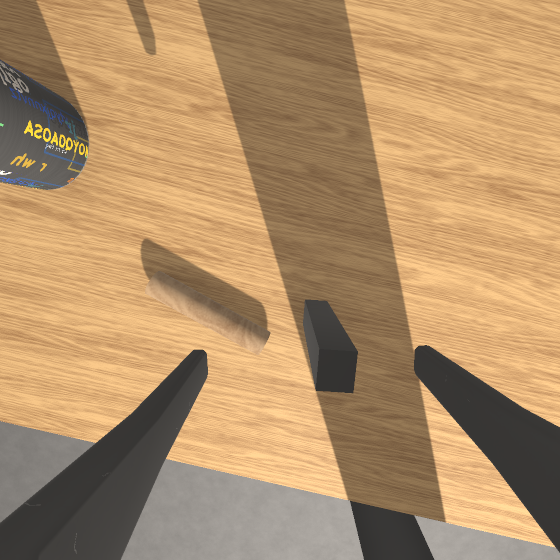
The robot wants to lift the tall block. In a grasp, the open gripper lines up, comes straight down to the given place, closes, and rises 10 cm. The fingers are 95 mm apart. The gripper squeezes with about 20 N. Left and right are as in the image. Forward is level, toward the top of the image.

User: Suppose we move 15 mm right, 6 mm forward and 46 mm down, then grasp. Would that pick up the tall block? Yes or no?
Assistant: Yes

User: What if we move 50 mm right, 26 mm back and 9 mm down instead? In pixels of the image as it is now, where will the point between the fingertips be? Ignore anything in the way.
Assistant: [409, 404]

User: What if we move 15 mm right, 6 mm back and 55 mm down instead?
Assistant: [326, 335]
